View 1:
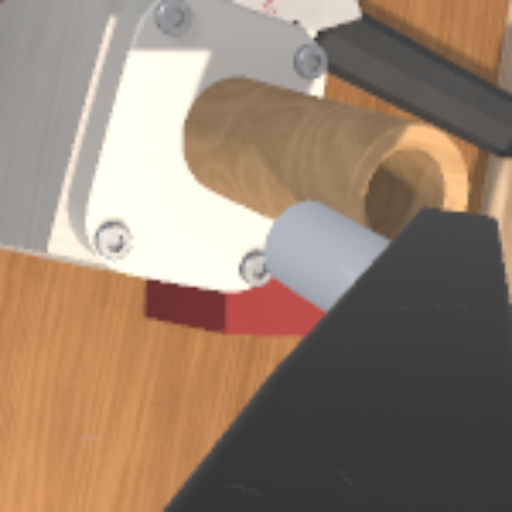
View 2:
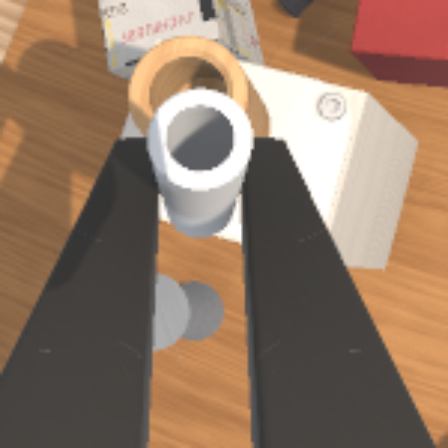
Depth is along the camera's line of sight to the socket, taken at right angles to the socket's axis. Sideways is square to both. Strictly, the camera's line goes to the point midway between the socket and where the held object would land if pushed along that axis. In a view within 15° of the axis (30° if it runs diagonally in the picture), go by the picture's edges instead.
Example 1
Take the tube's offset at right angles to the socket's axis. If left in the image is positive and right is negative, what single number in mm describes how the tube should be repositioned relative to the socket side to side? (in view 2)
+2.8 mm
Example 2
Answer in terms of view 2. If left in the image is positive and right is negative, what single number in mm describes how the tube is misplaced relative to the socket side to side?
-2.8 mm
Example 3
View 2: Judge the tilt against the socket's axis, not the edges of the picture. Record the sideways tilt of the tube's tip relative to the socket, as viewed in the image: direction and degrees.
Left, 9°
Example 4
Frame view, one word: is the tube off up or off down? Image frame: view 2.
down
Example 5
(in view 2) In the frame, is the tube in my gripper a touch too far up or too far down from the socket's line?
down
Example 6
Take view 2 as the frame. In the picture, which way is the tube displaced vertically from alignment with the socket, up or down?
Down
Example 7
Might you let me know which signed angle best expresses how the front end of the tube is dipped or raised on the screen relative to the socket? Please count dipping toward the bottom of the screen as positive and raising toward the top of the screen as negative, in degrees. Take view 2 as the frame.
+5°
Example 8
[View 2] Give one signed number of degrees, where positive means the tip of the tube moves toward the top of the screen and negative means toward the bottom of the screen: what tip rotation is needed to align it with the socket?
5
